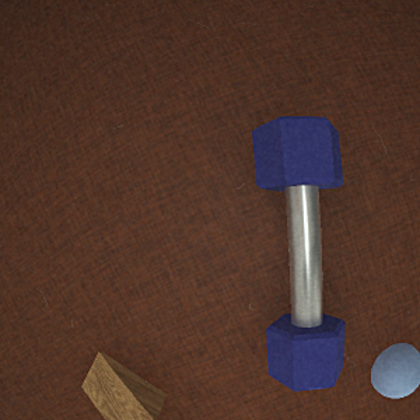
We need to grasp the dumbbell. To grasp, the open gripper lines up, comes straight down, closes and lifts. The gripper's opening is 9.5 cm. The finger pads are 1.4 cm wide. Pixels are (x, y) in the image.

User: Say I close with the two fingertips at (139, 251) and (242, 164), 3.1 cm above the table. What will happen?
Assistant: The fingers miss it, and close on air.
